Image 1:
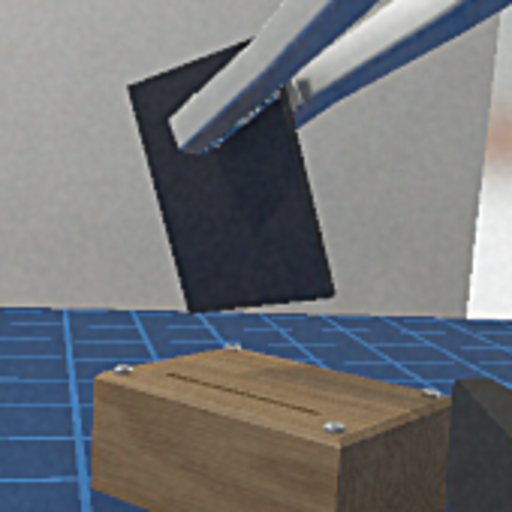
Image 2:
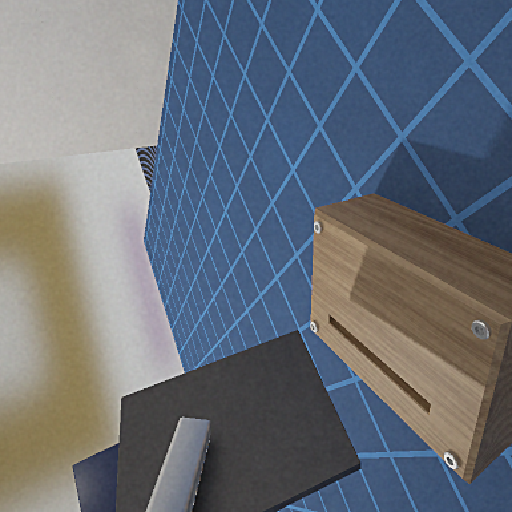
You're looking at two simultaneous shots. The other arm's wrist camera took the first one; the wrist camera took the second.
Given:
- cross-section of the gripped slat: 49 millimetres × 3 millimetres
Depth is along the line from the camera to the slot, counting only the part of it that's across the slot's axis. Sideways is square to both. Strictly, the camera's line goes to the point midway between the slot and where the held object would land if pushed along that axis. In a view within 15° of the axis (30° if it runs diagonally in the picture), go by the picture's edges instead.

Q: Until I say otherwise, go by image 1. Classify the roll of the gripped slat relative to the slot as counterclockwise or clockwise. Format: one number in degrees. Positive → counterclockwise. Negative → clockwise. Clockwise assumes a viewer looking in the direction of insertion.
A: -3

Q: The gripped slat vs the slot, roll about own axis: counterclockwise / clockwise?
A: Clockwise

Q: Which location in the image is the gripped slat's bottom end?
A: [257, 305]

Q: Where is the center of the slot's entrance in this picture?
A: [240, 392]

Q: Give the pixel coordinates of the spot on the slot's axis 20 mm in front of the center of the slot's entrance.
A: [245, 316]

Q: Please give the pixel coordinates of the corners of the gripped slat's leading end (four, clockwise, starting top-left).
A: [188, 314], [196, 311], [336, 295], [329, 299]

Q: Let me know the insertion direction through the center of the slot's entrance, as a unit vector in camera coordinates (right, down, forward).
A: [-0.06, 0.98, 0.20]

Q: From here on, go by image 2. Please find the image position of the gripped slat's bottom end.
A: [324, 387]

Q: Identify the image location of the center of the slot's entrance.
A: [372, 357]

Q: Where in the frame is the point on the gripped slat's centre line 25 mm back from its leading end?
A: [248, 420]

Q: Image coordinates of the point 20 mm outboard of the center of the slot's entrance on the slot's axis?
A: [327, 382]

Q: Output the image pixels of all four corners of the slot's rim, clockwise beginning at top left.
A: [329, 314], [429, 404], [428, 413], [328, 322]

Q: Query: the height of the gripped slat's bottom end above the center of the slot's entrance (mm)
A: 23.0

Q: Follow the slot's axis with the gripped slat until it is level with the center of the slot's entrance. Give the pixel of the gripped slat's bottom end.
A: [377, 358]

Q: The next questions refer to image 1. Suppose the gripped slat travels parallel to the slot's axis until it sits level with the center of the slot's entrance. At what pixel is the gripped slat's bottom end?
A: [252, 393]
